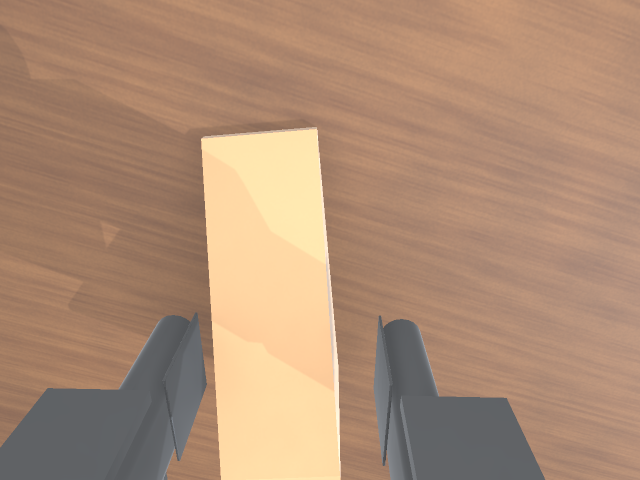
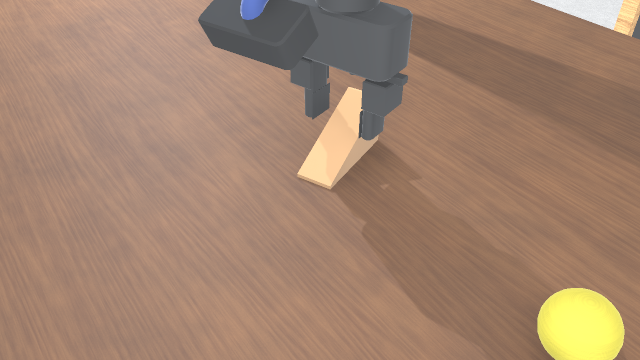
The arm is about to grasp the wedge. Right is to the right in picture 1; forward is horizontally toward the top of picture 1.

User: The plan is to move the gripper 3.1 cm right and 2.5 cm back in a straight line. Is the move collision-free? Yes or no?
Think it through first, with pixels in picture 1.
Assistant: Path of the gripper's tip: (288, 351) to (403, 423)
Height above the table: 2.6 cm to 2.6 cm
After 0.4 cm, a finger hits the wedge at (213, 337).
Answer: No
